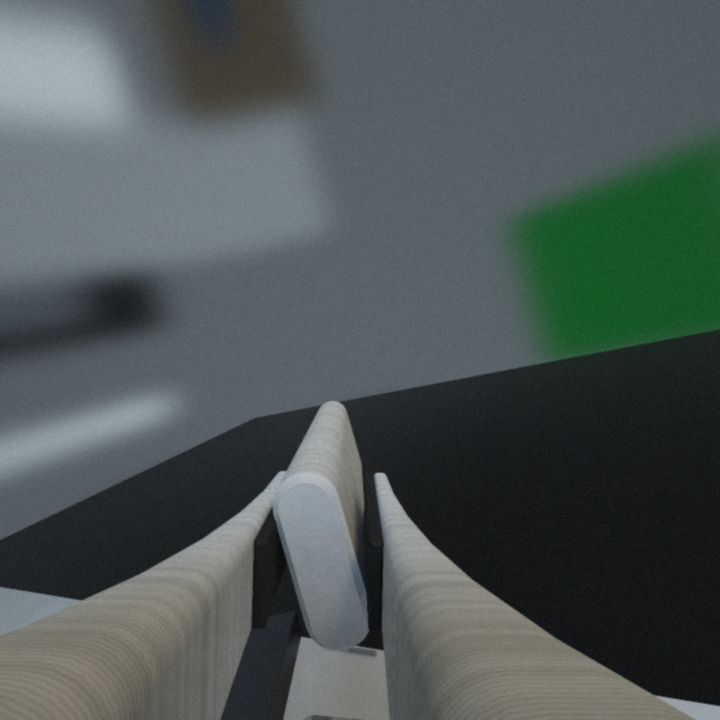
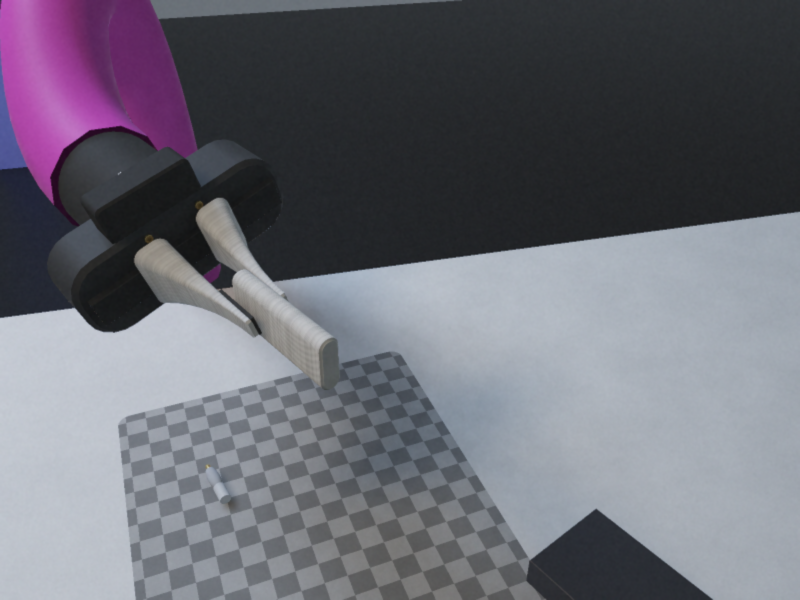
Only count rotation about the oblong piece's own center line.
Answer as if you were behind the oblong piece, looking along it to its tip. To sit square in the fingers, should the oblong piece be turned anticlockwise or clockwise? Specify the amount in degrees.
17° clockwise

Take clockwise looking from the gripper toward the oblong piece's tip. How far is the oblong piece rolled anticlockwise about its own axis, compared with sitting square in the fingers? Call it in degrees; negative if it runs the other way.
+17

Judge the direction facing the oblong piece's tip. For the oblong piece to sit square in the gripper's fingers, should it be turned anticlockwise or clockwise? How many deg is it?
17° anticlockwise

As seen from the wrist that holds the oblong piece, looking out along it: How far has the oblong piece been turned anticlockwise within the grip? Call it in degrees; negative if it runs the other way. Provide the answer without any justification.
+17
